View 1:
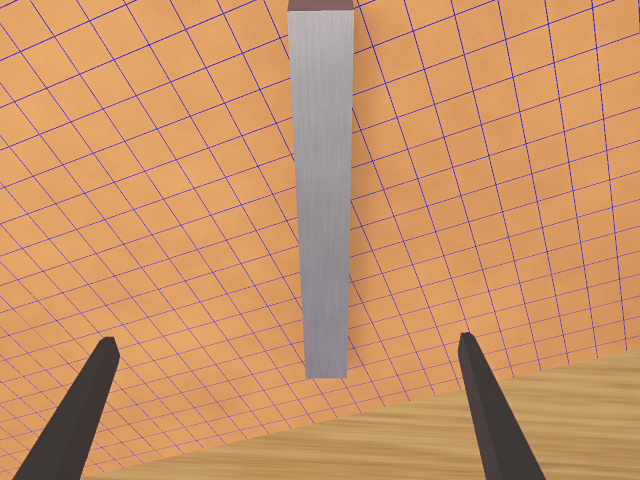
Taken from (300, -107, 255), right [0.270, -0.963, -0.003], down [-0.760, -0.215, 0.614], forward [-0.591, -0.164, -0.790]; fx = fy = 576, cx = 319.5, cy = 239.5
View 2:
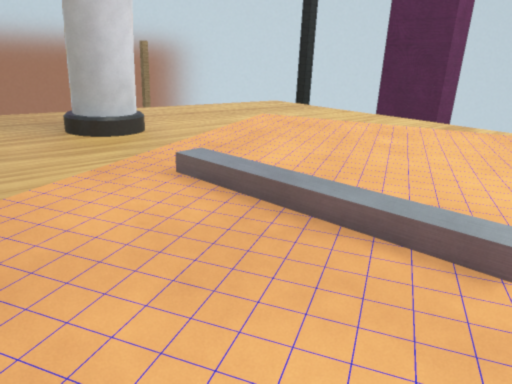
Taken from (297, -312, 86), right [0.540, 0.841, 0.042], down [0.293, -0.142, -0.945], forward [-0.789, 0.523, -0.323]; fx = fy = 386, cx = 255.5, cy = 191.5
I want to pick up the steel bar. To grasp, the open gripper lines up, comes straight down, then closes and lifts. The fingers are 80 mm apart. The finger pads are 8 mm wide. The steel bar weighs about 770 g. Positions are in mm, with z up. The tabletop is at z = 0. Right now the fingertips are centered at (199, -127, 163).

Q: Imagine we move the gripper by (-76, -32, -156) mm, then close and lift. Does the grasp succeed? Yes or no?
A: Yes
